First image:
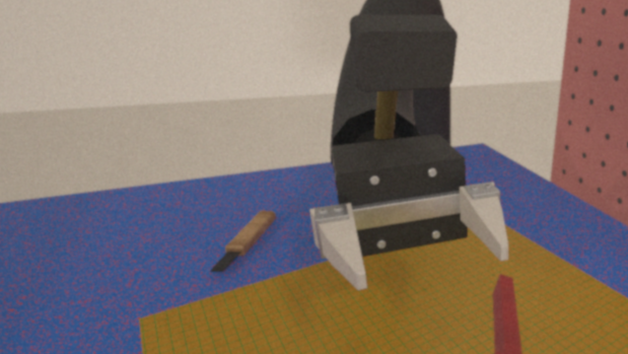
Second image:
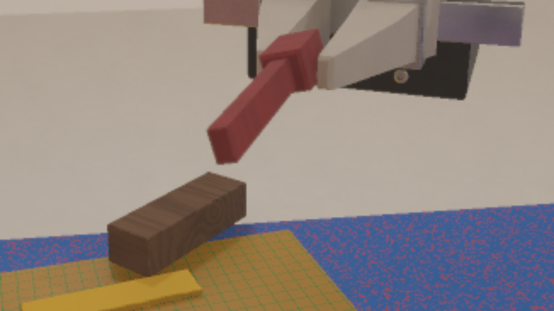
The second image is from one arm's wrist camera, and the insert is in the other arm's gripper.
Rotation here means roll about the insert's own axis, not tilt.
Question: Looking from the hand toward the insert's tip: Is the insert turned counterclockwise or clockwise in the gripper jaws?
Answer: Clockwise

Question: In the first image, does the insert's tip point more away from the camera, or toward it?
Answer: Away

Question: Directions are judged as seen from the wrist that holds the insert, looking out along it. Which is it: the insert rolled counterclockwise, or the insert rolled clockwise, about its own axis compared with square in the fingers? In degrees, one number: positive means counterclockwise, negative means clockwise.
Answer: -15
